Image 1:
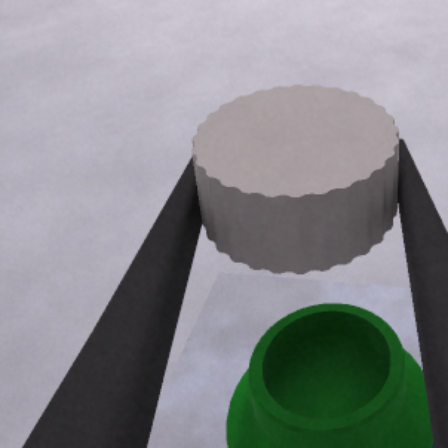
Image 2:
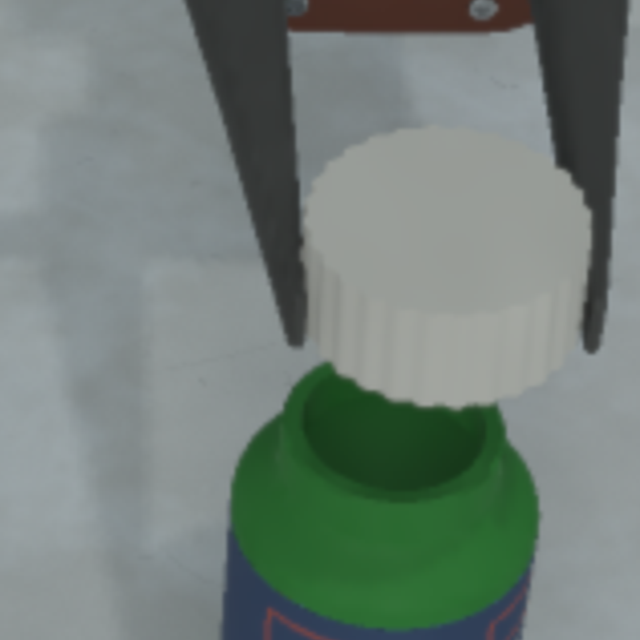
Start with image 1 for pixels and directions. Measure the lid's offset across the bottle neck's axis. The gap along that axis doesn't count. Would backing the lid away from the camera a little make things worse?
Yes

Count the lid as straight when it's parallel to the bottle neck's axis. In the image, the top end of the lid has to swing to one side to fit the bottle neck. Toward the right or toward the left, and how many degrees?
Toward the left, 2°

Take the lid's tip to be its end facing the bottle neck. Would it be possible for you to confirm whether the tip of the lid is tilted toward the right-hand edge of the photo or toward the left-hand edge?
It is tilted toward the left-hand edge.

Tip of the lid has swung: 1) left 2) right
1

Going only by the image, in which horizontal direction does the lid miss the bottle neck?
Leftward

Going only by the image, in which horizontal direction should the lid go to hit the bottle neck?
Rightward

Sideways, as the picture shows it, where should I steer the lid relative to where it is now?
Further right
